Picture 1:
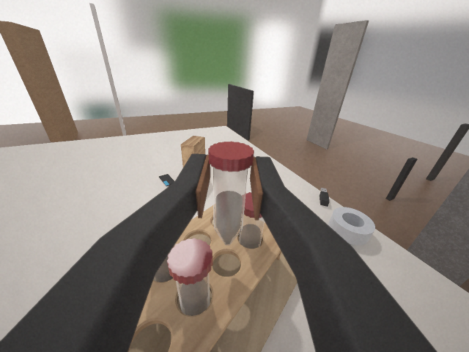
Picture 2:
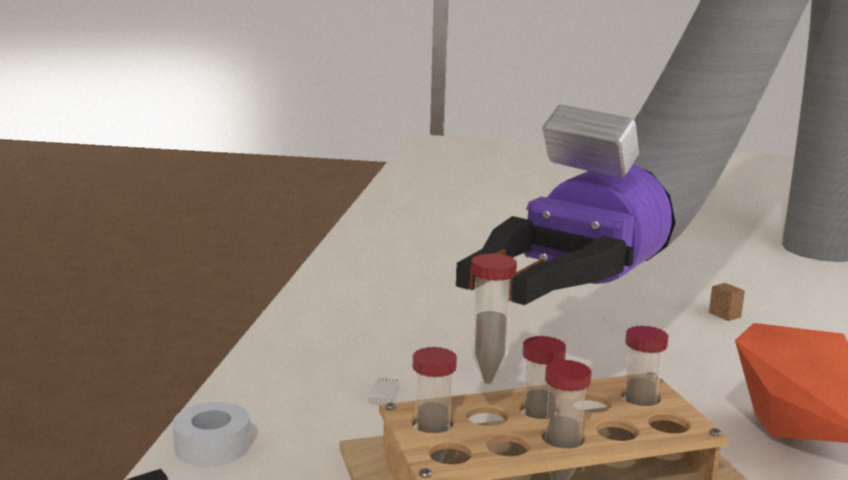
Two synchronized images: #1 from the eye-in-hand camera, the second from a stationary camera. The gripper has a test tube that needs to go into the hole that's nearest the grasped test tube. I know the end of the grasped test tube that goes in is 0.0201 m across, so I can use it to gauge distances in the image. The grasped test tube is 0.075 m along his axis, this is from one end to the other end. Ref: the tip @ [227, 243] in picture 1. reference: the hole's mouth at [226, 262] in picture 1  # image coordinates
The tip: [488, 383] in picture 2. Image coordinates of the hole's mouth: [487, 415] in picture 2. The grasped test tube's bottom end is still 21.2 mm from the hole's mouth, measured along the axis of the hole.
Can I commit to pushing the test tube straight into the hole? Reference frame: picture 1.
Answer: Yes. It's lined up and straight, so push it straight in.
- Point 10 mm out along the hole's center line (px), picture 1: [227, 253]
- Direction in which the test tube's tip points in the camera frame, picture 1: [-0.05, 0.86, 0.51]
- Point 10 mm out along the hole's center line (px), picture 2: [488, 399]
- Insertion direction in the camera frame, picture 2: [-0.02, 0.95, 0.32]
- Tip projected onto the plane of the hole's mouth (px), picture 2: [486, 415]
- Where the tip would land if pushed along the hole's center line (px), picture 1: [226, 261]

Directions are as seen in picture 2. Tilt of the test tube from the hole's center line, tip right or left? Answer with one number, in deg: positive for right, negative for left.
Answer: -0.1
